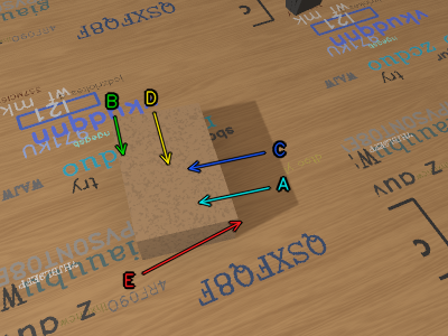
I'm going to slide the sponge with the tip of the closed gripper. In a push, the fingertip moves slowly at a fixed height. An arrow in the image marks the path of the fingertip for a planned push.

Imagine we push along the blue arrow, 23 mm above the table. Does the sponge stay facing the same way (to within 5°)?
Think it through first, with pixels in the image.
The push goes from [264, 152] to [189, 168].
In the image, it goes mostly left.
The center of mass is at [171, 178]. Projected to the push's height, it's at [171, 172].
The push's line passes through the center of mass.
Pushing left, through the center of mass, slides it with almost no turn.
Answer: Yes.
